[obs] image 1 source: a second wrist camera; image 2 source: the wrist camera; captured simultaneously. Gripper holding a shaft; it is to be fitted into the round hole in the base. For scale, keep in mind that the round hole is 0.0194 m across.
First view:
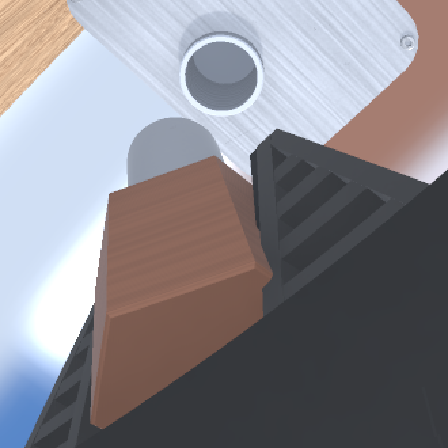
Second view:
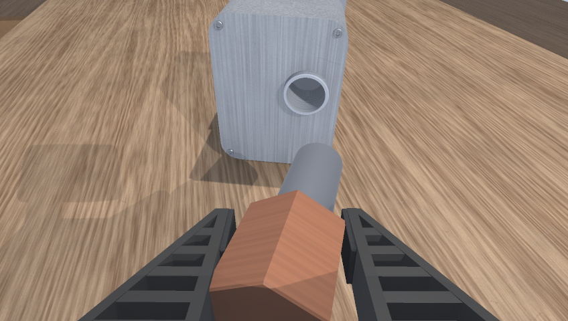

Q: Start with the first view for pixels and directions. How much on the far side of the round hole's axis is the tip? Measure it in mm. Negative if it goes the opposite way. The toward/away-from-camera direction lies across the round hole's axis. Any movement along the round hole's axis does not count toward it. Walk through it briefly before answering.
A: The first view: tip at (173, 162), round hole at (221, 76)
The second view: tip at (318, 164), round hole at (305, 95)
Let g be the gap along the axis, d the offset away from the first view's camera, and s the offset to the right in the first view
s ≈ -6.3 mm
In the first view it looks 18.3 mm out along the axis: 0.29 g + 0.95 d + 0.06 s = 18.3
In the second view it looks 25.2 mm out along the axis: 0.48 g - 0.47 d - 0.74 s = 25.2
Solving: g = 47.8 mm, d = 5.1 mm
Answer: 5.1
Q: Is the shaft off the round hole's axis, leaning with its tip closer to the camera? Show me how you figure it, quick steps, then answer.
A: Tip at (173, 162)
50 mm back along its center line: (204, 301)
If it were straight, that would be at (131, 316)
The difference has a component of 25.9 px closer to the camera
At about 5.91 px/mm, that's 25.9 / 5.91 = 4.4 mm
Its rear end leans asin(4.4 / 50) = 5° that way, so its tip points farther from the camera
Answer: no
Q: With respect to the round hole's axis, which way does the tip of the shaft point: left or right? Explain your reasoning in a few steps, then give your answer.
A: Tip at (173, 162)
50 mm back along its center line: (204, 301)
If it were straight, that would be at (131, 316)
The difference has a component of 67.7 px right
At about 7.61 px/mm, that's 67.7 / 7.61 = 8.9 mm
Its rear end leans asin(8.9 / 50) = 10° that way, so its tip points left
Answer: left
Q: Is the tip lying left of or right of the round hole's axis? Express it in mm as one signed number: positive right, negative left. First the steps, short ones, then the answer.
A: Tip at (173, 162), round hole at (221, 76)
Gap along the axis ≈ 47.9 mm
Pushed straight in, it lands at (194, 88)
Its miss has a component of 23.5 px left
Scale that way ≈ 3.75 px/mm
Offset = 23.5 / 3.75 = 6.3 mm
Answer: -6.3
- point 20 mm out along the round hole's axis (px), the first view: (217, 101)
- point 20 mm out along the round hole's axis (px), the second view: (303, 117)
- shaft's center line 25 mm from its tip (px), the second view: (304, 205)
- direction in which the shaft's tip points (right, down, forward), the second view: [0.26, -0.53, 0.81]
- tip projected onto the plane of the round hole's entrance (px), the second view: (319, 102)
